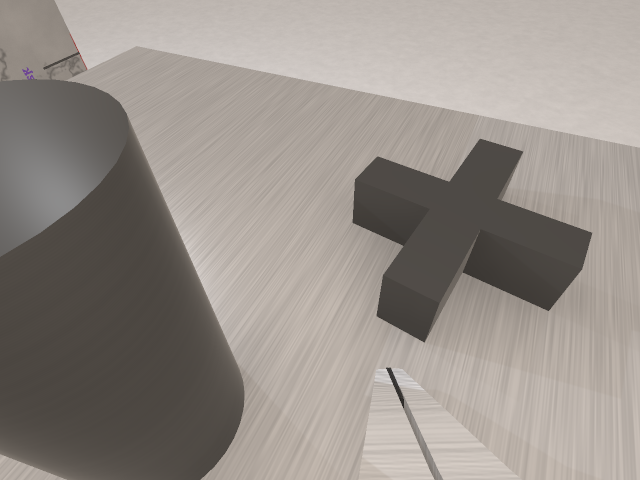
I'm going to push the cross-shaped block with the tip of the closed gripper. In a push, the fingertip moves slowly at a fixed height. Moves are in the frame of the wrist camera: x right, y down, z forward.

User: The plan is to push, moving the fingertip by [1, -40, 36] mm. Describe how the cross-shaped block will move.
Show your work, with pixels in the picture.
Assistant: The push goes from [388, 374] to [376, 270].
In the picture, it goes mostly up.
The center of mass is at [455, 227]. Projected to the push's height, it's at [451, 240].
The push's line passes left of the center of mass.
Pushing up, left of the center of mass, turns it clockwise.
Answer: It slides, and turns clockwise by about 15° (seen from above).
